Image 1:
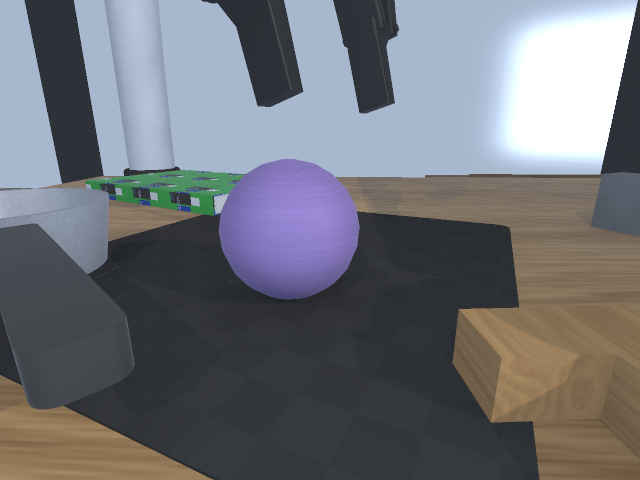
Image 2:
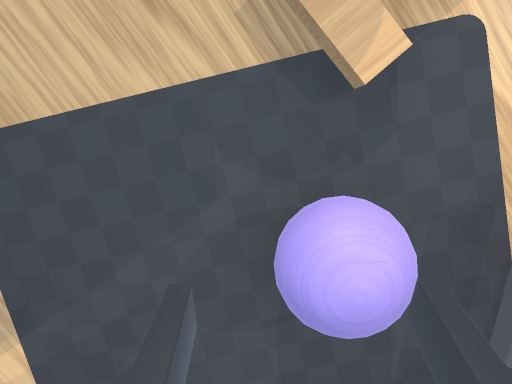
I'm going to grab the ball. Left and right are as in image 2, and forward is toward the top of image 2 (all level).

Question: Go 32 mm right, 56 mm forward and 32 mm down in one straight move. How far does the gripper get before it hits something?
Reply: All the way
